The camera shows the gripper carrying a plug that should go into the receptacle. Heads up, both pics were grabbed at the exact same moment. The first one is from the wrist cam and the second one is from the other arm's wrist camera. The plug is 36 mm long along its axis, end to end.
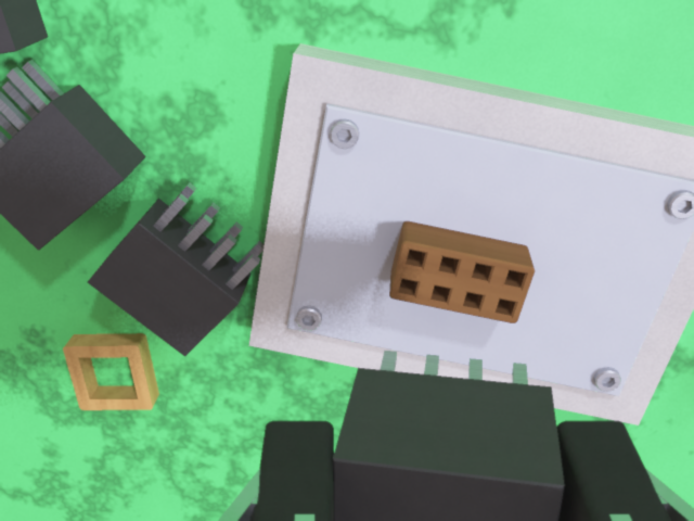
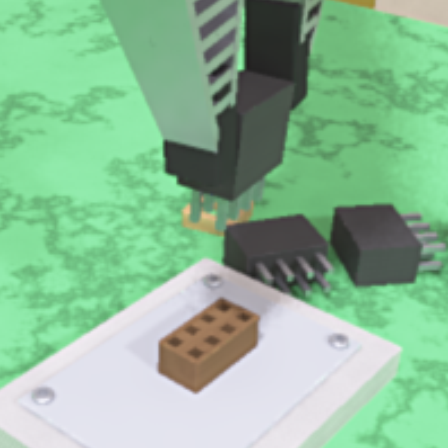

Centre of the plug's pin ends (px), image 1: (452, 380)
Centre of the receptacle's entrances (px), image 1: (461, 284)
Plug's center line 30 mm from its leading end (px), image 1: (444, 490)
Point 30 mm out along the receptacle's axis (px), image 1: (468, 355)
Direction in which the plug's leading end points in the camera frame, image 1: [0.17, -0.43, 0.89]
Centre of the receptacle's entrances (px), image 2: (210, 328)
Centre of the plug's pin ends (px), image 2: (226, 209)
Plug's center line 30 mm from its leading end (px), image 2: (239, 109)
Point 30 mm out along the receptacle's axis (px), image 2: (214, 245)
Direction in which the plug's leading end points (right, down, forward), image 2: [-0.08, 0.86, 0.51]
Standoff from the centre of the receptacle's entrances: 40.5 mm
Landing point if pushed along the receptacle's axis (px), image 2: (219, 323)
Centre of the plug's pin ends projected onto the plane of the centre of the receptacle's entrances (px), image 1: (445, 278)
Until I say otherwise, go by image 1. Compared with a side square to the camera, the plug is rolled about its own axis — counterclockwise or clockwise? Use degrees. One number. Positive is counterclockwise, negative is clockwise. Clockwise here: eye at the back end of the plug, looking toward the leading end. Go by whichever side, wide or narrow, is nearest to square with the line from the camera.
-0.1
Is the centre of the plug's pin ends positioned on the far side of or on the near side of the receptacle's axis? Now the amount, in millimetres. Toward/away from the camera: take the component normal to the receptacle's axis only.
Near side, 1.9 mm
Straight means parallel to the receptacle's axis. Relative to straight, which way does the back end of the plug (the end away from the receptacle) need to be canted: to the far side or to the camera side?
Far side
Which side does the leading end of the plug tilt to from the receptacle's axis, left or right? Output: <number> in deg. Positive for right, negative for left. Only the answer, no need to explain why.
4.7
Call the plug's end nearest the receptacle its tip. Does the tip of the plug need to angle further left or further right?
Further left
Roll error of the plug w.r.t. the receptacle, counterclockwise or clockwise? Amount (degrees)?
Counterclockwise, 10.6°
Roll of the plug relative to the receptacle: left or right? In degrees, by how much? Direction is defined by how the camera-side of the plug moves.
Left, 10.6°
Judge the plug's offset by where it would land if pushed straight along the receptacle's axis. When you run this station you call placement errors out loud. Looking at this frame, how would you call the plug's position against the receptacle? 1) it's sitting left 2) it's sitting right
1
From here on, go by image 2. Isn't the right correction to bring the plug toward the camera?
Yes
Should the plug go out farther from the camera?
No
